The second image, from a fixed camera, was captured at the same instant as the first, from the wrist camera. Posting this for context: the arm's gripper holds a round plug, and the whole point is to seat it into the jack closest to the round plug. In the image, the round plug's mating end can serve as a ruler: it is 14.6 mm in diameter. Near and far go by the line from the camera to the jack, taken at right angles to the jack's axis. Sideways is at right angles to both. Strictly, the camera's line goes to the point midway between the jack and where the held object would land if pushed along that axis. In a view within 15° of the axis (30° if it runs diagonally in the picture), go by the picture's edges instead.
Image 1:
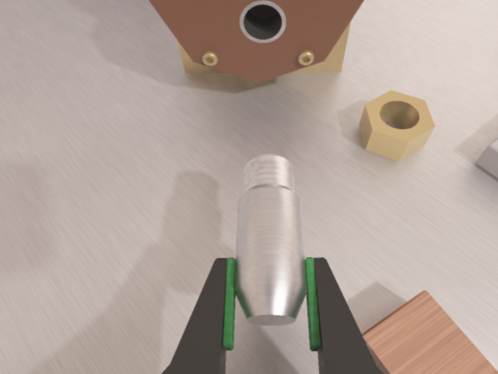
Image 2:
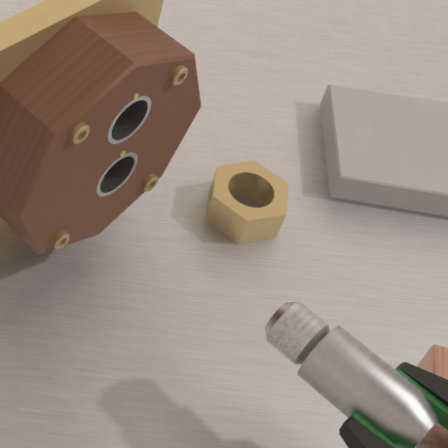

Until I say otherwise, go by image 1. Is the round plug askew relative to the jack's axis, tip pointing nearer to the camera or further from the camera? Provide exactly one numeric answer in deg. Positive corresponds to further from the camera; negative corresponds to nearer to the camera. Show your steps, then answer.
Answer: If it were straight, the round plug would be seen about 54° from end-on
It's seen about 54° from end-on
Its tail end leans 54 - 54 = 0°
So: 0
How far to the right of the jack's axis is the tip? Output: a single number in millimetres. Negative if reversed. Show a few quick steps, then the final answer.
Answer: Tip at (268, 164), jack at (262, 22)
Gap along the axis ≈ 62.1 mm
Pushed straight in, it lands at (273, 36)
Its miss has a component of 11.0 px to the right
Scale that way ≈ 2.57 px/mm
Offset = 11.0 / 2.57 = 4.3 mm
So: 4.3
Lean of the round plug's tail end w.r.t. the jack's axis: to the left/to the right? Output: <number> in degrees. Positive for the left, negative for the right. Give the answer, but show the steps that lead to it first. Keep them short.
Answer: Tip at (268, 164)
30 mm back along its center line: (270, 257)
If it were straight, that would be at (265, 257)
The difference has a component of 4.7 px to the right
At about 3.83 px/mm, that's 4.7 / 3.83 = 1.2 mm
Its tail end leans asin(1.2 / 30) = 2° that way, so its tip points to the left
So: -2
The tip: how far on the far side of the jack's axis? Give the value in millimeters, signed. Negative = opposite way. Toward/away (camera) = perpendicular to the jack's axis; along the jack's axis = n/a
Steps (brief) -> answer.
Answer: Image 1: tip at (268, 164), jack at (262, 22)
Image 2: tip at (276, 316), jack at (117, 174)
Let g be the gap along the axis, d the offset away from image 1's camera, and s the offset to the right in image 1
s ≈ 4.3 mm
In image 1 it looks 39.1 mm out along the axis: 0.56 g + 0.83 d - 0.02 s = 39.1
In image 2 it looks 59.9 mm out along the axis: 0.92 g + 0.31 d + 0.25 s = 59.9
Solving: g = 62.2 mm, d = 5.3 mm
So: 5.3
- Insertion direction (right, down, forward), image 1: [0.06, -0.85, 0.53]
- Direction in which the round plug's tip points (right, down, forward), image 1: [0.02, -0.84, 0.54]
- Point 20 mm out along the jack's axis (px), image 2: (163, 215)
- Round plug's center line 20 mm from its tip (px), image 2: (337, 365)
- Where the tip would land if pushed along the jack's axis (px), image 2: (123, 180)
